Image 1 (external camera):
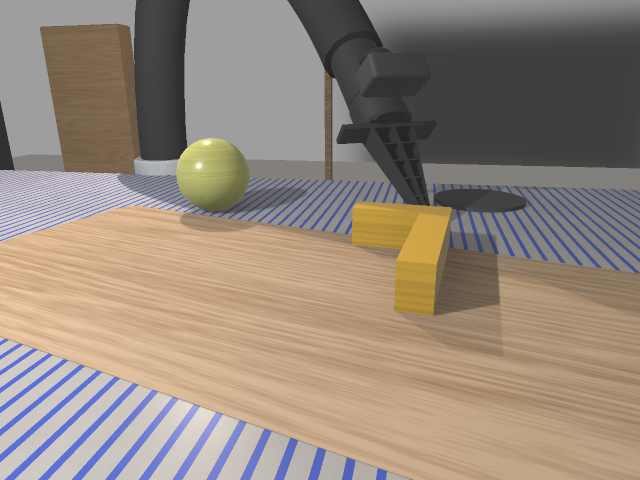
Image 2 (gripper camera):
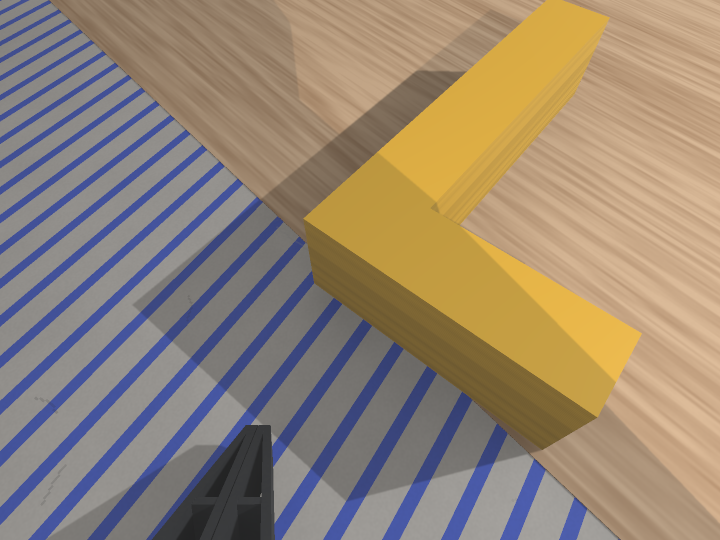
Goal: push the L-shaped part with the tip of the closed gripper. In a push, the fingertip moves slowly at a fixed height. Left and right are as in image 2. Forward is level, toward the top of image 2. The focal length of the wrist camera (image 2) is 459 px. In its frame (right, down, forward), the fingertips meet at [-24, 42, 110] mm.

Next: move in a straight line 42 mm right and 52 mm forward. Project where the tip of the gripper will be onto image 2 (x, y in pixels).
[419, 260]

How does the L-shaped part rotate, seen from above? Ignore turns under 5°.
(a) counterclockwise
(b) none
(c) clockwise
b

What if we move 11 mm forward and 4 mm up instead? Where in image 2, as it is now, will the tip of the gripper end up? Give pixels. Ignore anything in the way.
[261, 394]

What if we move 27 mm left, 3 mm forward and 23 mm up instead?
[105, 402]

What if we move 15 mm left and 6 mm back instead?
[193, 472]

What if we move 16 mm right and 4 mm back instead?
[326, 463]
